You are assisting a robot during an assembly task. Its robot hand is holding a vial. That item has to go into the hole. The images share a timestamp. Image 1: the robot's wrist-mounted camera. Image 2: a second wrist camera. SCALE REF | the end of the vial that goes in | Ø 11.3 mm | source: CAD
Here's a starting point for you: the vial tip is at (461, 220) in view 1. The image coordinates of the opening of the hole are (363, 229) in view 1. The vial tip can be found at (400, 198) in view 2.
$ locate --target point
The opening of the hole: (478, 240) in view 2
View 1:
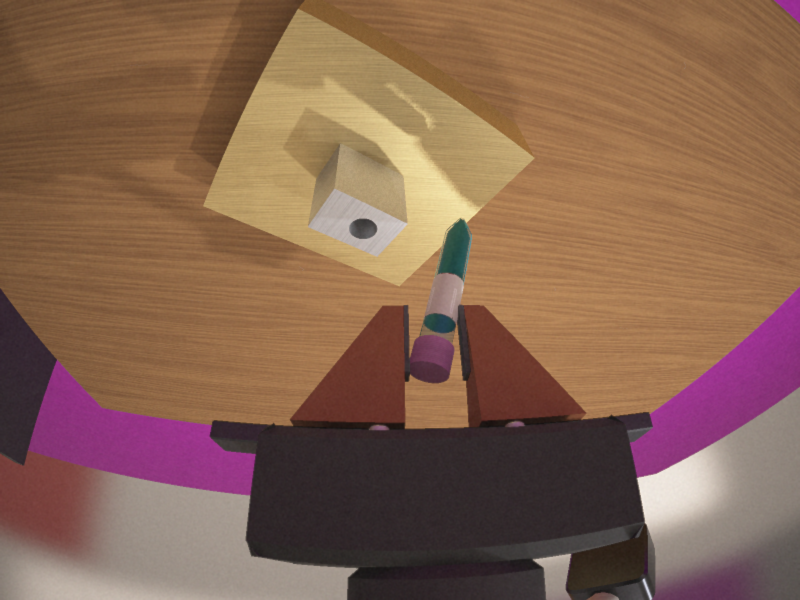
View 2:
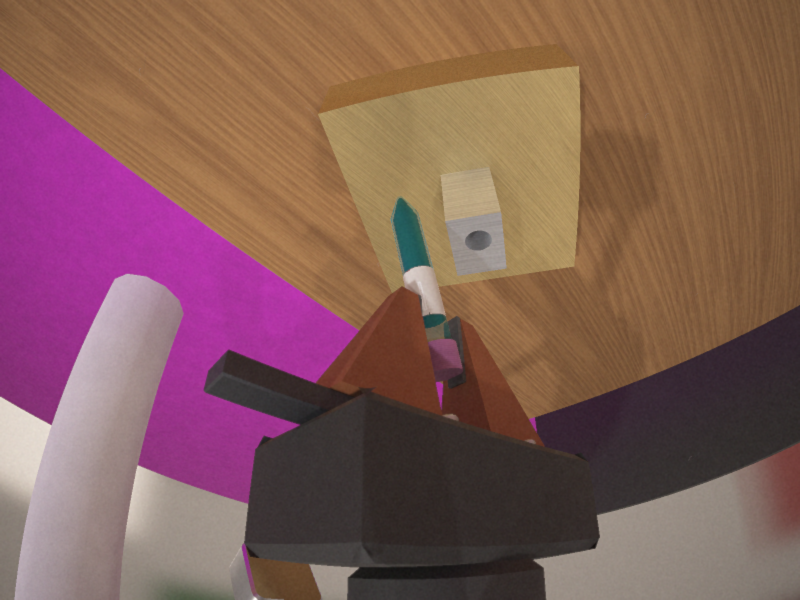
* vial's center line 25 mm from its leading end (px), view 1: (453, 260)
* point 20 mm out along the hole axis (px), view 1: (362, 262)
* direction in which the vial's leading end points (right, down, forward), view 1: [0.24, -0.75, 0.62]
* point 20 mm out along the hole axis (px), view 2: (483, 273)
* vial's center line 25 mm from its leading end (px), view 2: (412, 248)
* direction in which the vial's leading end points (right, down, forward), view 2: [-0.17, -0.86, 0.48]
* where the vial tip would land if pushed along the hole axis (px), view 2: (400, 196)
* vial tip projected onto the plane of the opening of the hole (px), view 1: (461, 217)

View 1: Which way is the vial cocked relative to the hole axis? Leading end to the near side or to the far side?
far side

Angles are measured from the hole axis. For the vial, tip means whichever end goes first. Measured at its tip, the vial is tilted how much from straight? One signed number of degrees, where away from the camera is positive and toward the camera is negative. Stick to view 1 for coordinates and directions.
+2°

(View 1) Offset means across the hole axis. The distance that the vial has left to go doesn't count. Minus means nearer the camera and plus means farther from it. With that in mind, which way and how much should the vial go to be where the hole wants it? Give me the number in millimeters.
+1.1 mm

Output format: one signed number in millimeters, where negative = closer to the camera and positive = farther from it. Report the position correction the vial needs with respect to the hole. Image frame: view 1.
1.1

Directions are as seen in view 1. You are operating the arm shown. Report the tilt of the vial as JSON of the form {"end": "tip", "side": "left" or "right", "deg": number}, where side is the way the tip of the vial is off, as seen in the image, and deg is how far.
{"end": "tip", "side": "right", "deg": 16}

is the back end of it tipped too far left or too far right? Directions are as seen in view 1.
left

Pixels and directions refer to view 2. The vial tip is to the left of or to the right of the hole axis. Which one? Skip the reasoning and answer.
left

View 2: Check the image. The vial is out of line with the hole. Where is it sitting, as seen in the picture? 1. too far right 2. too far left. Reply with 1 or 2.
2
